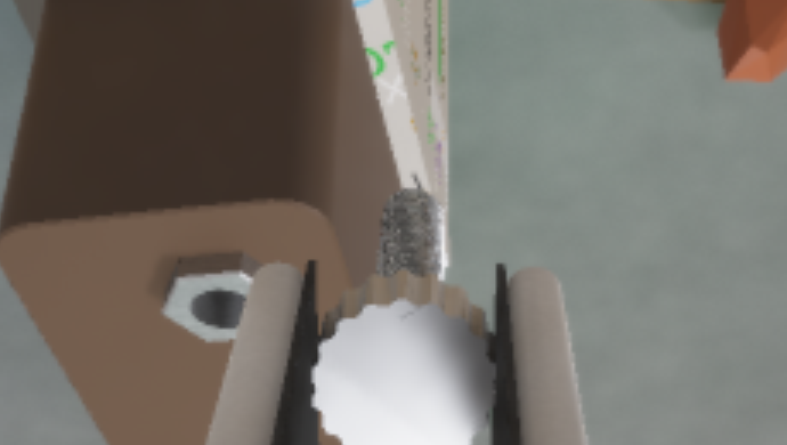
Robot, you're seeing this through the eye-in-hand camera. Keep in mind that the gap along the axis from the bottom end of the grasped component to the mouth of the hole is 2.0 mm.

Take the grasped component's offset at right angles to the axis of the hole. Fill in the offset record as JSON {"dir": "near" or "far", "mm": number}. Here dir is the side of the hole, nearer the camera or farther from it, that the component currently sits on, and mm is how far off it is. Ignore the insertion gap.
{"dir": "near", "mm": 25.9}

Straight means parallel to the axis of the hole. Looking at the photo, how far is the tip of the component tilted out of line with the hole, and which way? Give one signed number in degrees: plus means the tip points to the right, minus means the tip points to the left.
3°

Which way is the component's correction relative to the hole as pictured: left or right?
Left

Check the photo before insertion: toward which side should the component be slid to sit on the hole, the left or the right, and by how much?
The left, 24.7 mm

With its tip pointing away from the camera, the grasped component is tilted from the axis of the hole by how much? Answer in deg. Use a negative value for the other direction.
30

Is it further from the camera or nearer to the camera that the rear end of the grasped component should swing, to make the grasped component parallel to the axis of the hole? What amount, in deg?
Further, 30 degrees

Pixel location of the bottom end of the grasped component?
(412, 215)

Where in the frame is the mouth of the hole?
(223, 309)

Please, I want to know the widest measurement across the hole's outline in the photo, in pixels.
67 px

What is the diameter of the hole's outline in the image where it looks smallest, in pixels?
38 px

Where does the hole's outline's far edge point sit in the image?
(223, 328)

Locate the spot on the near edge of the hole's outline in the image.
(222, 289)

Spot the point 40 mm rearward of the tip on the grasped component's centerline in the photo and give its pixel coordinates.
(406, 349)

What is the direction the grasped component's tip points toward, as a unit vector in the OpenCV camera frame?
[0.00, -0.38, 0.92]

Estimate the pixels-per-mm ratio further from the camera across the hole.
4.1

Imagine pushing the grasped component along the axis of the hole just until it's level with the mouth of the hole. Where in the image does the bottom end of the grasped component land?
(413, 203)
